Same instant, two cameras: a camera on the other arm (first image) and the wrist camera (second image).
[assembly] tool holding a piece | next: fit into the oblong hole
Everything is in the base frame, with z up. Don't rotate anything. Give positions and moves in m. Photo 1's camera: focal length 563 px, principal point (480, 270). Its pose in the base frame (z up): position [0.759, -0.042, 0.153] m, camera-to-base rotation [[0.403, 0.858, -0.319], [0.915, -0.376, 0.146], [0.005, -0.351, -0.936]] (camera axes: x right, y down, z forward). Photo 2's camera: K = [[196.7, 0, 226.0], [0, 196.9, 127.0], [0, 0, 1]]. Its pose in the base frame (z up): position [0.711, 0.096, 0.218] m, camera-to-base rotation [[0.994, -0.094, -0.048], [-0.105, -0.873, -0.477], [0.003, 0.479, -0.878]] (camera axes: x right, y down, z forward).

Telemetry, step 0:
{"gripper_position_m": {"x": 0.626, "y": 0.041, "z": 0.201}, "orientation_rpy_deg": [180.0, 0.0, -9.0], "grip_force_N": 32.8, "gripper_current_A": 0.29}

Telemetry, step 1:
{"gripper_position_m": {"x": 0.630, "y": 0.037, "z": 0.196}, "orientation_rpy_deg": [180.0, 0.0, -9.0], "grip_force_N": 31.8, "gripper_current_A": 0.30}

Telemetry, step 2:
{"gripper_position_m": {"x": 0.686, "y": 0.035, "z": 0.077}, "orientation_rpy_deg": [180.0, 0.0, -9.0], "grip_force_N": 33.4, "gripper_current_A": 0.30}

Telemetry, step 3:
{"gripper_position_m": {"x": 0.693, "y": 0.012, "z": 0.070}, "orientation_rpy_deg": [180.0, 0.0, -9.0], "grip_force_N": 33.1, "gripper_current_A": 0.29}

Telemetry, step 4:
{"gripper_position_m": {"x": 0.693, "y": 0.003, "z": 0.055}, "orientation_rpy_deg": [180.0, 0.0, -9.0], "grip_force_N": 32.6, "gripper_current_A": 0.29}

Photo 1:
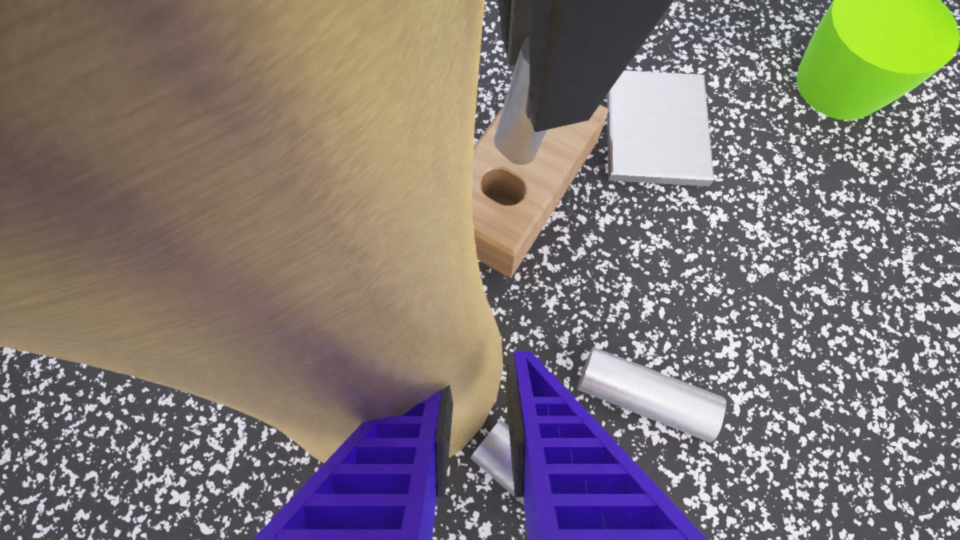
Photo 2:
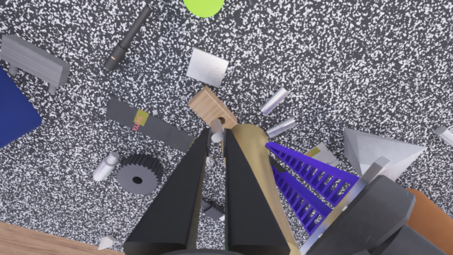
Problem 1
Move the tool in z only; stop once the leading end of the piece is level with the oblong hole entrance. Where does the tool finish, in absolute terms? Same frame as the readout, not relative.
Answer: {"x": 0.693, "y": 0.003, "z": 0.043}
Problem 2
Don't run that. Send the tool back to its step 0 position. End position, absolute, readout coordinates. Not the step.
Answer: {"x": 0.626, "y": 0.041, "z": 0.201}
